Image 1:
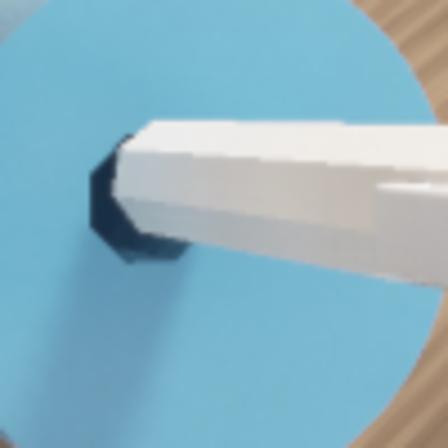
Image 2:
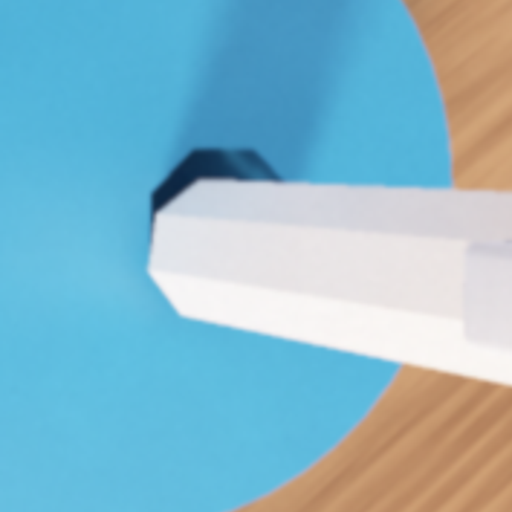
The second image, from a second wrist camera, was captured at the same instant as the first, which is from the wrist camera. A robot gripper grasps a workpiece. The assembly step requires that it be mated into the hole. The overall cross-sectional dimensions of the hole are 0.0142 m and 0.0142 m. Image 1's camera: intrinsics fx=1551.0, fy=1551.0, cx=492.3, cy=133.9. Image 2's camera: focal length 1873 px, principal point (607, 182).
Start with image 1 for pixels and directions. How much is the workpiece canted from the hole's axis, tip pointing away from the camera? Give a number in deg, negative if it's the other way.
0
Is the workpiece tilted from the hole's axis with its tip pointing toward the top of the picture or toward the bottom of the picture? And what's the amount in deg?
0 degrees
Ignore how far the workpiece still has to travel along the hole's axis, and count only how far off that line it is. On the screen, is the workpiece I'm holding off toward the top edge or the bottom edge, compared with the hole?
top
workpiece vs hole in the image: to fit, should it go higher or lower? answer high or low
low
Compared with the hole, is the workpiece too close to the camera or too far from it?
Too far
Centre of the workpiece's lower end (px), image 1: (169, 178)
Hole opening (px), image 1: (151, 198)
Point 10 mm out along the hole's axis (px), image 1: (185, 203)
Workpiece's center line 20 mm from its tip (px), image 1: (243, 186)
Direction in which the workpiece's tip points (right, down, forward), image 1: [-0.54, -0.02, 0.84]
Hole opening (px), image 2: (224, 224)
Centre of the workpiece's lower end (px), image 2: (217, 250)
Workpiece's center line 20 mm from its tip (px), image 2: (306, 261)
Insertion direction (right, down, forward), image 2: [-0.54, -0.02, 0.84]
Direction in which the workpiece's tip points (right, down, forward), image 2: [-0.54, -0.02, 0.84]
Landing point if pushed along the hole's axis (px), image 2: (209, 249)
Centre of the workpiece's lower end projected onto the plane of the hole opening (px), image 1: (163, 178)
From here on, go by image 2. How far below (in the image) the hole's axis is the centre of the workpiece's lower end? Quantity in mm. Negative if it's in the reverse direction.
+2.4
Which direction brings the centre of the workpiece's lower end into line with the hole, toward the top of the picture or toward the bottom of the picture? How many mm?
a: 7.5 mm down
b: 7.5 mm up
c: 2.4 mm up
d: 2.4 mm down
c
